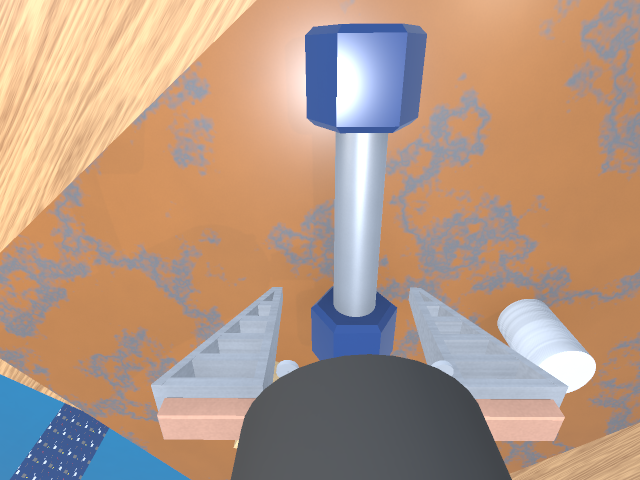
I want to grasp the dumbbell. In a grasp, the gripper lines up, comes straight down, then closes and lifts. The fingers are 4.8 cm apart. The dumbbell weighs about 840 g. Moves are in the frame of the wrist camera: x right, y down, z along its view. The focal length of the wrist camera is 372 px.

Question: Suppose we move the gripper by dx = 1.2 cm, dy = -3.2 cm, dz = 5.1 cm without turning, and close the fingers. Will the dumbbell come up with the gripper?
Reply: Yes.

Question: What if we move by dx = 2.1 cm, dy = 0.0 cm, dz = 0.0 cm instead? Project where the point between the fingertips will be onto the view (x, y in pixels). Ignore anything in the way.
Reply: [402, 293]

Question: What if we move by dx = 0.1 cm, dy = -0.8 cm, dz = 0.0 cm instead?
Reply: [347, 271]

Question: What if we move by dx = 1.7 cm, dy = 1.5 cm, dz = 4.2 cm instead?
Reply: [374, 312]

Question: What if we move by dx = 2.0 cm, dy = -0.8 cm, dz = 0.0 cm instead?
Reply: [399, 271]

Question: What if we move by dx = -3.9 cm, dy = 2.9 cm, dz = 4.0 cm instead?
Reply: [260, 341]

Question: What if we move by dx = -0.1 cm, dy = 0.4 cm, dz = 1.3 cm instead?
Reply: [342, 299]

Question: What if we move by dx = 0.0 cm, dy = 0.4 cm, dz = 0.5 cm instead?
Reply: [345, 301]

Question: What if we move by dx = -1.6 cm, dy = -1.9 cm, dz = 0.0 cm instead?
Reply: [303, 244]
